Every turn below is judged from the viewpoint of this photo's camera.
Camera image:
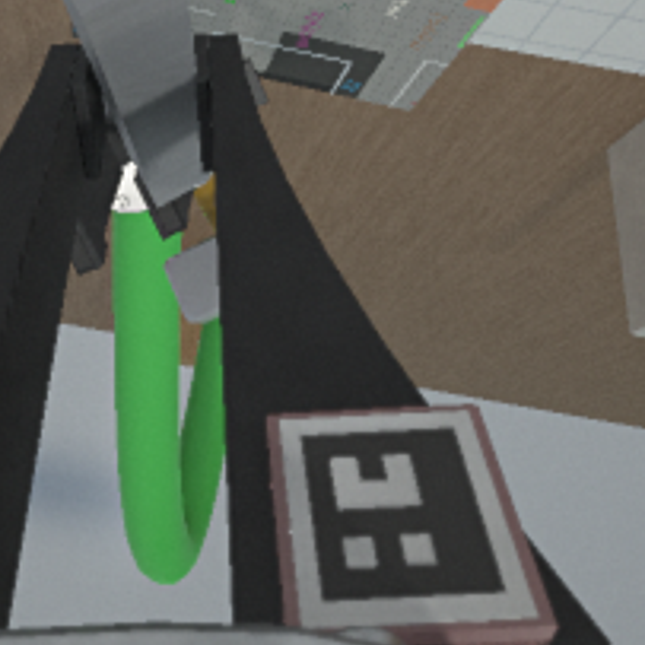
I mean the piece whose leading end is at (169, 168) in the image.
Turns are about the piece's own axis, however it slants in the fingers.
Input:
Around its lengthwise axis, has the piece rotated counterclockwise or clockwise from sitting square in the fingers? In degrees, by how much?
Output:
26.5 degrees counterclockwise
